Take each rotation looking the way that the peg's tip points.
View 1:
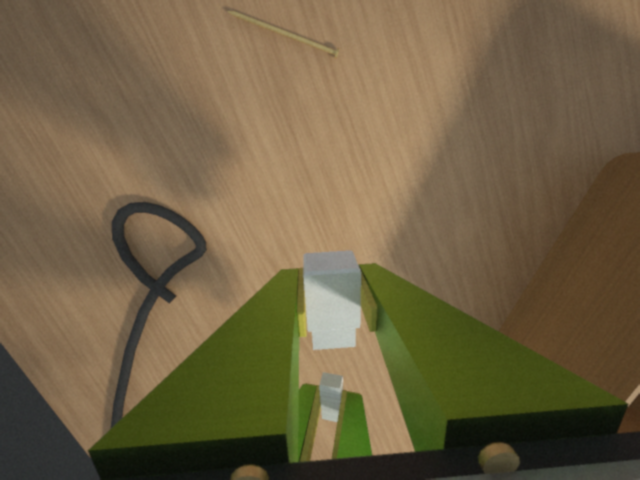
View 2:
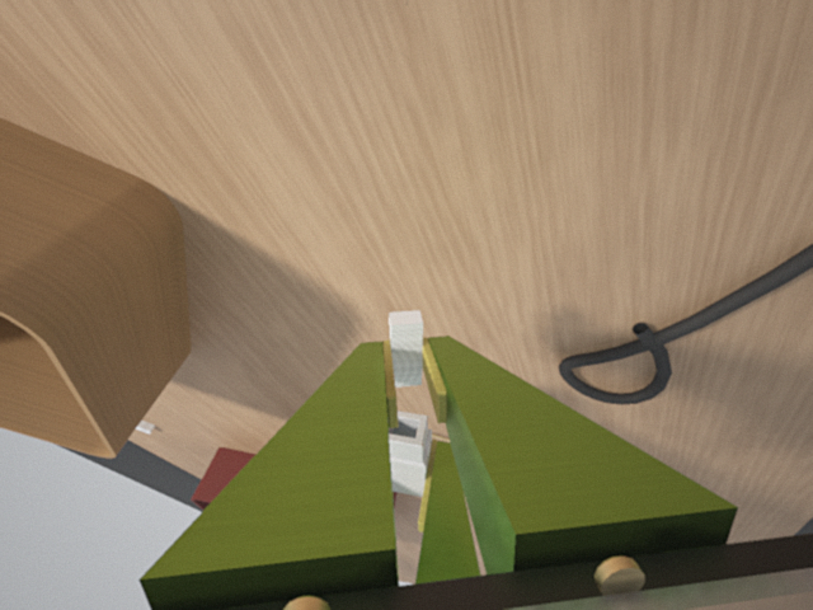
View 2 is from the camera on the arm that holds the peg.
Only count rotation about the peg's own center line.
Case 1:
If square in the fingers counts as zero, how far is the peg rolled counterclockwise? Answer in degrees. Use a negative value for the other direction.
0

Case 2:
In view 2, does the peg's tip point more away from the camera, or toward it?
Away
